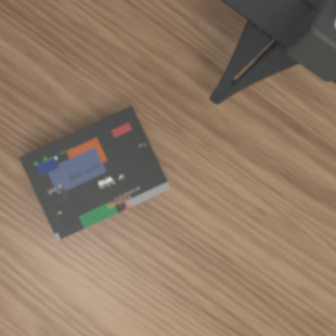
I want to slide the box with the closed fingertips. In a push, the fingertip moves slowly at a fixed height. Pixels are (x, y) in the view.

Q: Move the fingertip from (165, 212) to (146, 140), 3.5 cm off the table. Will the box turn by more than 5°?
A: Yes
